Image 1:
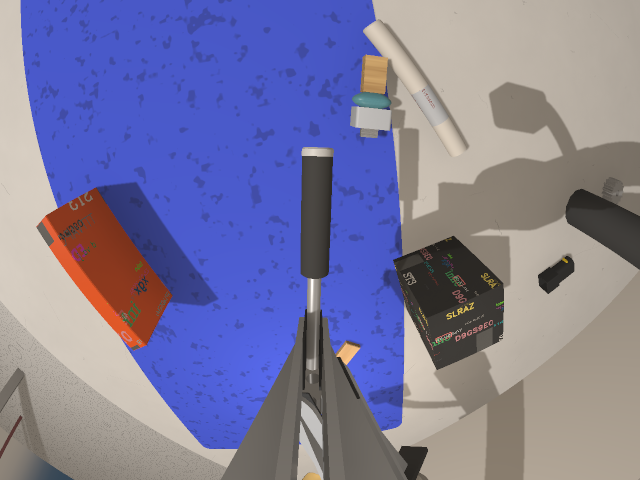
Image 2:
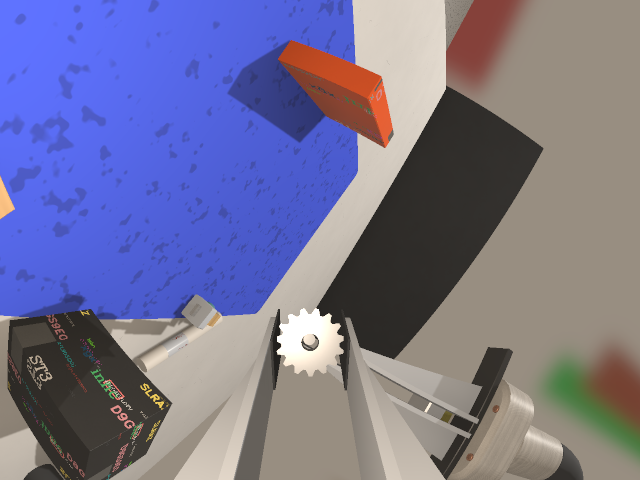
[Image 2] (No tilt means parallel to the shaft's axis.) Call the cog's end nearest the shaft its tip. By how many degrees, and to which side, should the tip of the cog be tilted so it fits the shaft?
5° to the left
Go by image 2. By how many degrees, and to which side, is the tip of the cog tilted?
5° to the right
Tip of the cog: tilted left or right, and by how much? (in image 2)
Right by 5°
